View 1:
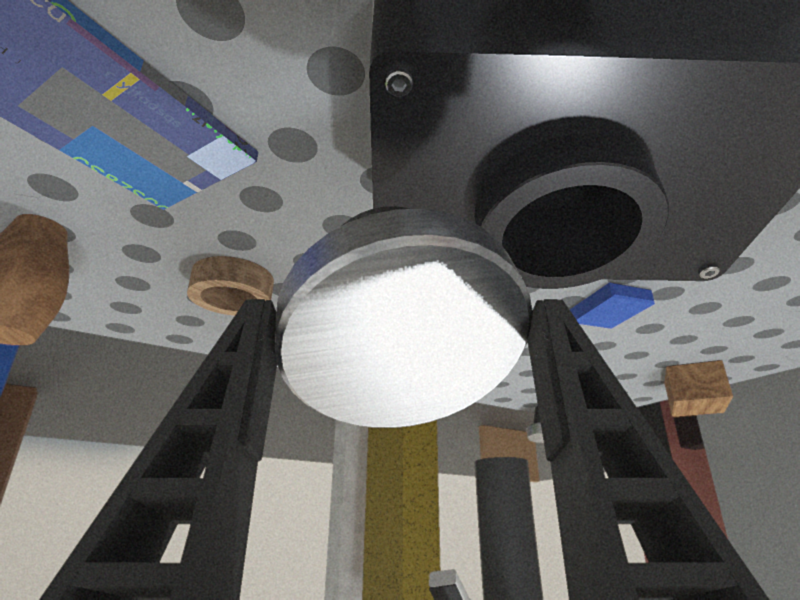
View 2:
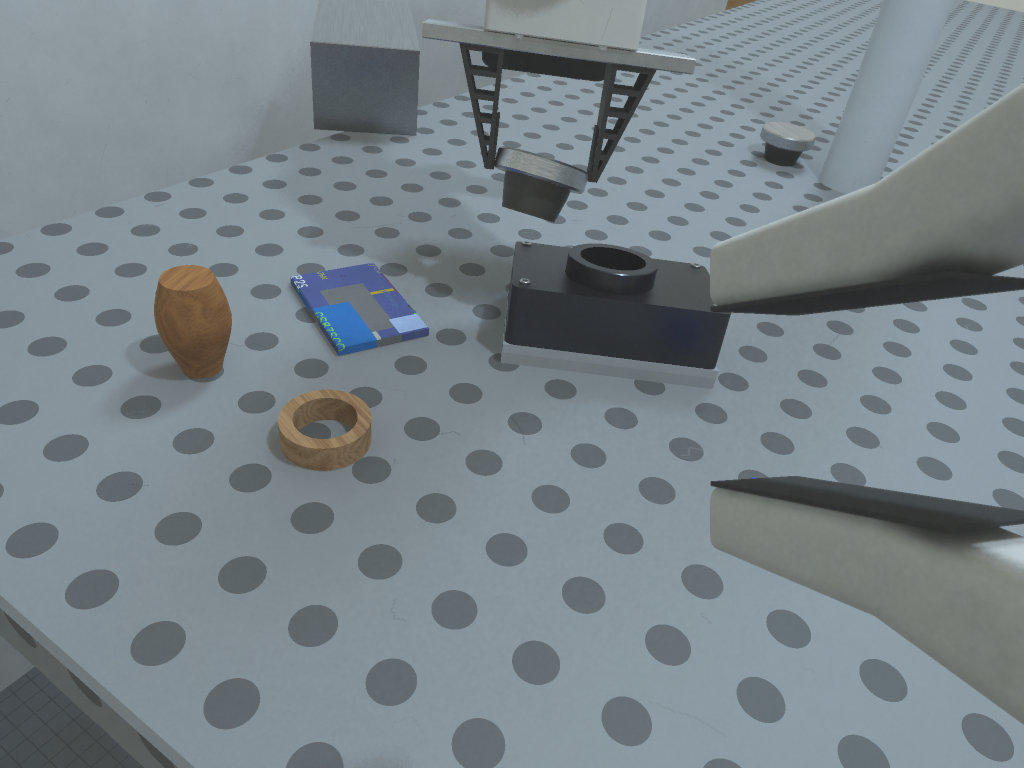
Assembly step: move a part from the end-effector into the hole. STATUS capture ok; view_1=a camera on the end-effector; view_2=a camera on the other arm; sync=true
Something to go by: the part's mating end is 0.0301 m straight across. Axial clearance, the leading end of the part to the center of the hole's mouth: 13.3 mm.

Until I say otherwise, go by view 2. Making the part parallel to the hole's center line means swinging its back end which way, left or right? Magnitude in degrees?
8° left
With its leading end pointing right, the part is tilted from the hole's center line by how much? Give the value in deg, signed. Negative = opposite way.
-8
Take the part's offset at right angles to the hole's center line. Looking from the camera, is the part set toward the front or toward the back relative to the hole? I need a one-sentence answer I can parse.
It is set toward the back.
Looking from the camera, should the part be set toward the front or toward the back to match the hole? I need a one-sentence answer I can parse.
It should be set toward the front.
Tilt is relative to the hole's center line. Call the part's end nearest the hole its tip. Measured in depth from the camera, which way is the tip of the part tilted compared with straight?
Toward the camera
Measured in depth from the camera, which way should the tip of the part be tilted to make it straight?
Away from the camera
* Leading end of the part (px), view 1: (386, 261)
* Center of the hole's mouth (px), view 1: (570, 236)
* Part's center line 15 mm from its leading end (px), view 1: (399, 310)
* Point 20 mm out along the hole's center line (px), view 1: (588, 309)
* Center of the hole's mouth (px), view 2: (613, 258)
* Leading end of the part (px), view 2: (528, 214)
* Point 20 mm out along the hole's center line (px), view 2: (621, 215)
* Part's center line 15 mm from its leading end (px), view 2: (537, 181)
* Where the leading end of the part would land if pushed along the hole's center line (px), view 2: (524, 242)
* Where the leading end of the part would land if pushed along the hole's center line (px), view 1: (388, 213)
